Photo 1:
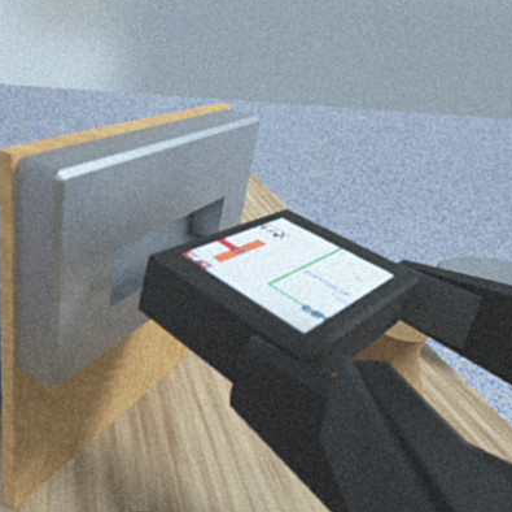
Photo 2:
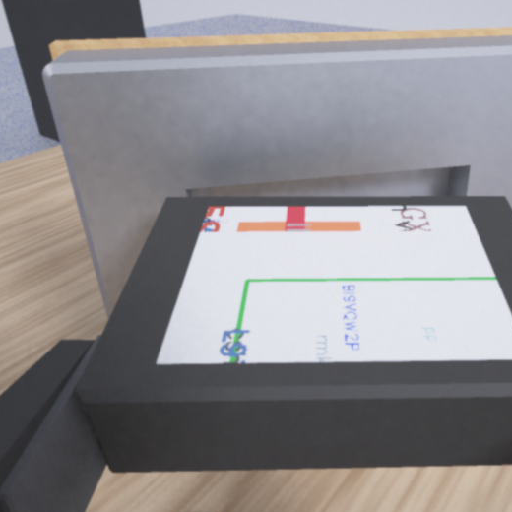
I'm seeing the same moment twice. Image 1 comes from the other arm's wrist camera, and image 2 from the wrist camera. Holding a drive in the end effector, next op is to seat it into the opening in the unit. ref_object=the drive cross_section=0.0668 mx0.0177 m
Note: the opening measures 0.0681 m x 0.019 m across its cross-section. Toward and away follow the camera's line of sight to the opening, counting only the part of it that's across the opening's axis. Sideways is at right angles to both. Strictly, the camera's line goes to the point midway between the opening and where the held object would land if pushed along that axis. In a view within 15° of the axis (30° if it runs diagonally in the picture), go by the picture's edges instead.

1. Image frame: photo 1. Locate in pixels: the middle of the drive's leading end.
x=217, y=251
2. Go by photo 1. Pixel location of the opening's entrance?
x=173, y=245
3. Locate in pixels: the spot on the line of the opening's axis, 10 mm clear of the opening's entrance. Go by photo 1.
x=199, y=255
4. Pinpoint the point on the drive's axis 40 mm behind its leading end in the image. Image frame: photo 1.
x=331, y=321
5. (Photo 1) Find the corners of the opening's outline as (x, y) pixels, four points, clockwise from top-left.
x=113, y=251, x=224, y=196, x=216, y=241, x=108, y=308
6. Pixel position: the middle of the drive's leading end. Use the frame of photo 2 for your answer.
x=337, y=229
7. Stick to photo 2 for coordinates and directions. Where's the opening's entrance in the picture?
x=335, y=212
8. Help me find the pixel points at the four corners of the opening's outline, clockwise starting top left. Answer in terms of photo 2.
x=185, y=189, x=470, y=165, x=461, y=232, x=196, y=261
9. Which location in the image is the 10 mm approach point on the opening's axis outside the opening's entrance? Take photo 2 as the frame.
x=344, y=232
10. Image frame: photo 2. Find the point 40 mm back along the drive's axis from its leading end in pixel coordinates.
x=343, y=386
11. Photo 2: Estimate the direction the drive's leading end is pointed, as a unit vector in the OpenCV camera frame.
[-0.03, -0.56, 0.83]
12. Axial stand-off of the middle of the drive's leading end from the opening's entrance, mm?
18 mm
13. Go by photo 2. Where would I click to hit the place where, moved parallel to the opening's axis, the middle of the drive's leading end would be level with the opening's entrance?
x=321, y=194
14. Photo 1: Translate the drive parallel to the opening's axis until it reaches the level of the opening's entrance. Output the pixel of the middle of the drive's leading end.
x=170, y=234
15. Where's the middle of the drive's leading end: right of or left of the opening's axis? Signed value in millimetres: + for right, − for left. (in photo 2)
-1
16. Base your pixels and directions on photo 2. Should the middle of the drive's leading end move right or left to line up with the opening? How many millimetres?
right, 1 mm
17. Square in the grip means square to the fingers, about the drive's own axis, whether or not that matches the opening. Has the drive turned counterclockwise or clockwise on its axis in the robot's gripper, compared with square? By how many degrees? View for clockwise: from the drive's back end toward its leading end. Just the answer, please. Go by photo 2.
clockwise, 1 deg
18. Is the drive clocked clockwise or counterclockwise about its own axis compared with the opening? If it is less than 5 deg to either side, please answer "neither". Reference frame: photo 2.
neither
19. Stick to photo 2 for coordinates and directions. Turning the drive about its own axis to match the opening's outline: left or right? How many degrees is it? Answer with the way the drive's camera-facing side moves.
0 deg
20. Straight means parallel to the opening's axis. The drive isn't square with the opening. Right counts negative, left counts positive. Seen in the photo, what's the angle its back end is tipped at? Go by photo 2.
12°
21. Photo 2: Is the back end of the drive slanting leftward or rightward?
It slants leftward.
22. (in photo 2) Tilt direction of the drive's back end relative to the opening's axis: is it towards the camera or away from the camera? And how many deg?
away, 1 deg
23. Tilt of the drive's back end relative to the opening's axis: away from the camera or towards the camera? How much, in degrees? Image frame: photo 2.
away, 1 deg
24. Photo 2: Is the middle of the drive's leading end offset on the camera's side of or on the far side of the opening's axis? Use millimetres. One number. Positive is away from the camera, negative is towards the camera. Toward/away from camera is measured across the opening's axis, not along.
-6
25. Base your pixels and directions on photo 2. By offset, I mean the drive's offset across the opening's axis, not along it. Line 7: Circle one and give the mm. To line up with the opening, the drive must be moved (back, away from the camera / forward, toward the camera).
Back, away from the camera, 6 mm
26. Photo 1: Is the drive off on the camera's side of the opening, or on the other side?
the camera's side
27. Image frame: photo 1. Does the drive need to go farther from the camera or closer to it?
Farther from the camera, by 5 mm.
